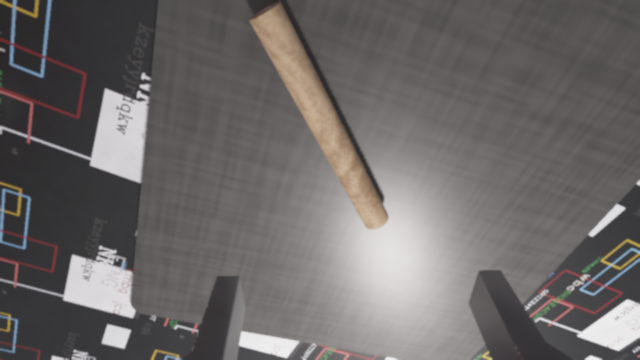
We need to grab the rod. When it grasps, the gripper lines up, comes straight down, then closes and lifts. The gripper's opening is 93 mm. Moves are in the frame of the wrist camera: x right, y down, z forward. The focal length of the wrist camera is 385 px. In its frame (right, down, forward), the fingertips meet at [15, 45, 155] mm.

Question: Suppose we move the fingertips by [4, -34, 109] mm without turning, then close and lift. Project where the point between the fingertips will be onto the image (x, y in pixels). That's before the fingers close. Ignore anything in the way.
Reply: [347, 195]

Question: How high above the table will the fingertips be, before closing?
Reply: 8 mm

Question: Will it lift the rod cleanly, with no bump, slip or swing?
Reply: Yes
